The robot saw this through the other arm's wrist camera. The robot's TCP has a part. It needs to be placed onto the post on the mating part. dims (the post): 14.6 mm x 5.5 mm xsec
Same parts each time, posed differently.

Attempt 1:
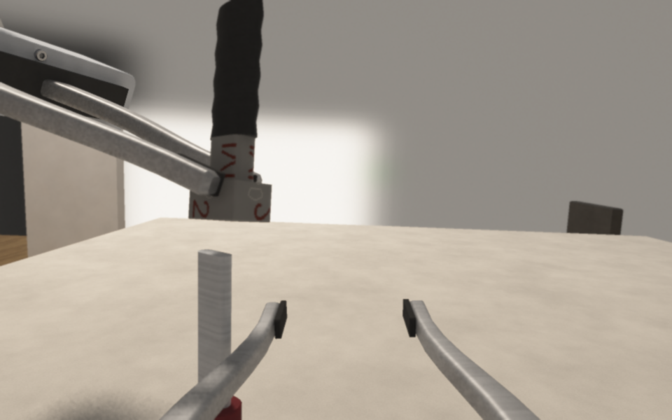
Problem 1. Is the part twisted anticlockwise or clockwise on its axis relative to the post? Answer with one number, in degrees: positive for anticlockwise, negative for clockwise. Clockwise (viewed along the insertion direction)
-5

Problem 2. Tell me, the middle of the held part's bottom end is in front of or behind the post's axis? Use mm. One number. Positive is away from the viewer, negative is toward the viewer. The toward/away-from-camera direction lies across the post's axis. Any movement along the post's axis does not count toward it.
-5.8

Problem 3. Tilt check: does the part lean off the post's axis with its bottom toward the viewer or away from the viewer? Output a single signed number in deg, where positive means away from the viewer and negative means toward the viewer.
-8

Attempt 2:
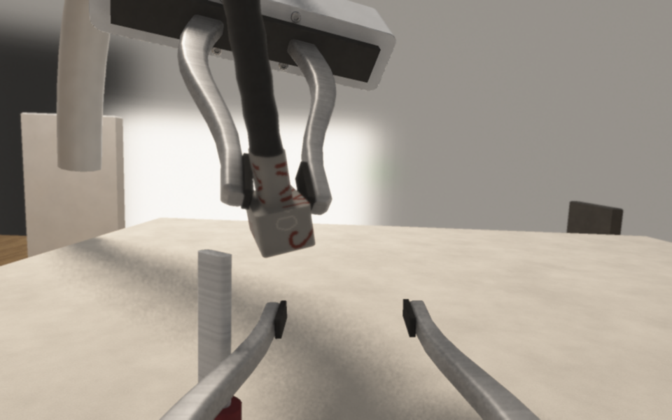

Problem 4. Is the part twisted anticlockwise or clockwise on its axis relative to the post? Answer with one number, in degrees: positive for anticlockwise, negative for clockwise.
-37

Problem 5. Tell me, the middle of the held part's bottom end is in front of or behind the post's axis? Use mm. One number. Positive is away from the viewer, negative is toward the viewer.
-19.4

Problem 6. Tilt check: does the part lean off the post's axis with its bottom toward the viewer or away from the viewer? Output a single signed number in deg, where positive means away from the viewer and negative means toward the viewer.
12

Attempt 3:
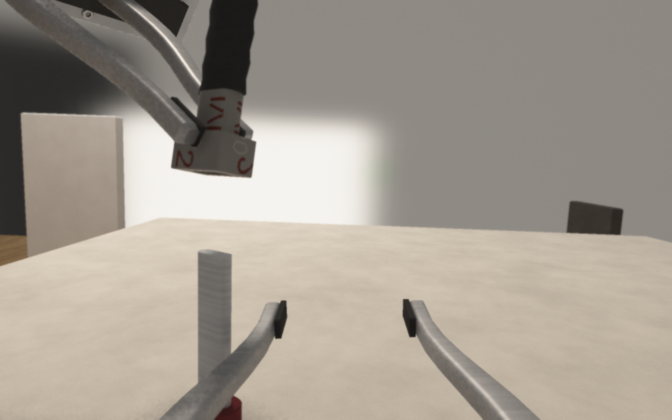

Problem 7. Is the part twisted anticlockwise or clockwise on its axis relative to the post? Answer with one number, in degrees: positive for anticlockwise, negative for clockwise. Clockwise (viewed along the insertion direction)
-1

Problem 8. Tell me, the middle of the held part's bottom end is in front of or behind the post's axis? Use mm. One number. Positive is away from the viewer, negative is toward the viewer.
1.6

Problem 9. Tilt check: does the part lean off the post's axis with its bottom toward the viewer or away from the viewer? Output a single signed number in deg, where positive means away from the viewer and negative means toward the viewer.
-7

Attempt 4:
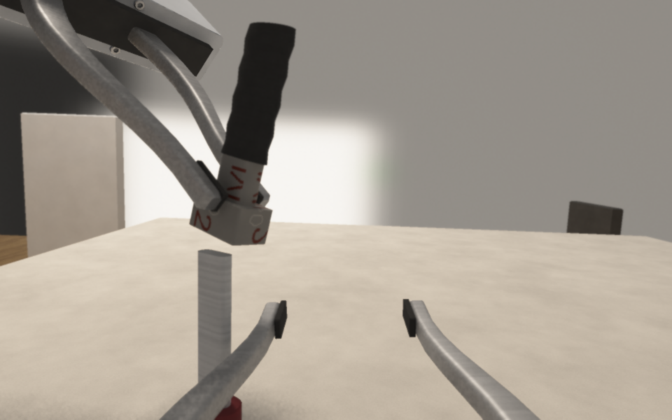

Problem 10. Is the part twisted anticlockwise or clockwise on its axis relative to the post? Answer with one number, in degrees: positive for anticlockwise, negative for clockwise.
-2

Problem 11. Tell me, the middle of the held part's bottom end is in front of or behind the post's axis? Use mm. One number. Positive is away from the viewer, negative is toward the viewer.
3.7

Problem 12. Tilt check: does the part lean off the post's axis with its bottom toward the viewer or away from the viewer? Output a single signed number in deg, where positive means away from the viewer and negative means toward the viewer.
4

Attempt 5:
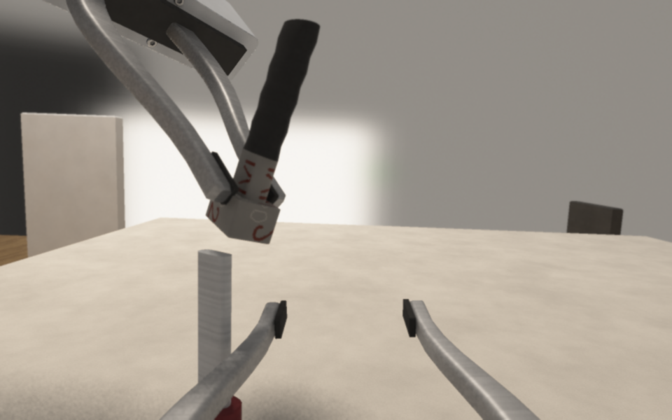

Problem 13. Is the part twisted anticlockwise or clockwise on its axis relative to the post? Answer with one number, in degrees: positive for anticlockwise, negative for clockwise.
-21

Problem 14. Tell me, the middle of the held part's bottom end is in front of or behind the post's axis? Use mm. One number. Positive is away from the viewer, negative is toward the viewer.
0.7

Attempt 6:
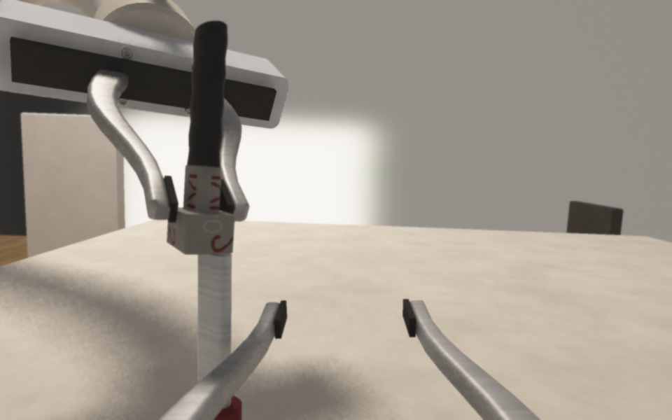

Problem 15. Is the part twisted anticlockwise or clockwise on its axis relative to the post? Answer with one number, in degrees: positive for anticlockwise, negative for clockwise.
-22

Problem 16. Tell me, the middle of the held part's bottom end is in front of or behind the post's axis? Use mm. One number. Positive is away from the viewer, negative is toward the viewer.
-1.0

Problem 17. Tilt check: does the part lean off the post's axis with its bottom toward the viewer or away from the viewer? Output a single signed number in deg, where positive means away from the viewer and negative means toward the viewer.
-2

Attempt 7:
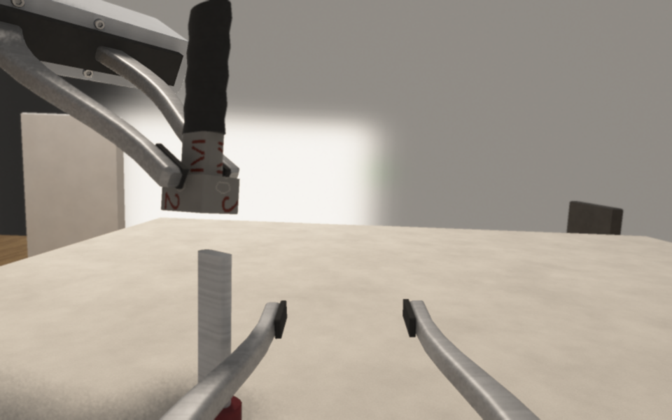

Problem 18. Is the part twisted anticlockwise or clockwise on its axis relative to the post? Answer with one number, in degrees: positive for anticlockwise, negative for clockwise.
-4

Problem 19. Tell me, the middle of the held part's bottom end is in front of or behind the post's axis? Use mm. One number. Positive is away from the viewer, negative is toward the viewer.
6.3

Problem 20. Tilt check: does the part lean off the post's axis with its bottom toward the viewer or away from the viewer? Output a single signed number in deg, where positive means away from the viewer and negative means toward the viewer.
-6

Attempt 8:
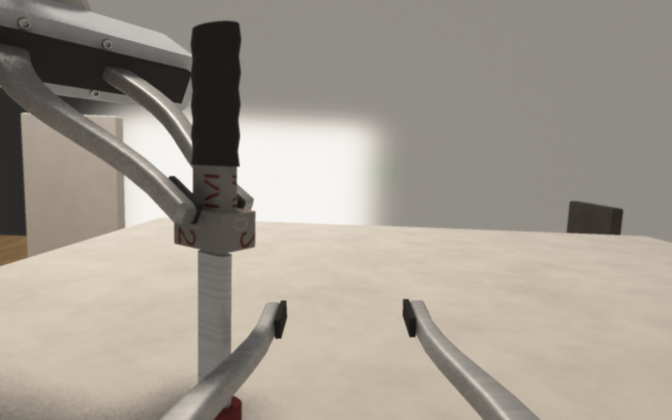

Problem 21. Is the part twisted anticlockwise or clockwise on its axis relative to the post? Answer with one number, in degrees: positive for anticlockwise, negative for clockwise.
0

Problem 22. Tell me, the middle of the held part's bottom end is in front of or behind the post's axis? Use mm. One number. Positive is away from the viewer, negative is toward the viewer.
0.0

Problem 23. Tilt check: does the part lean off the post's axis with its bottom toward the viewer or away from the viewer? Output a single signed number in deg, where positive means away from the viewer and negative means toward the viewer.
0
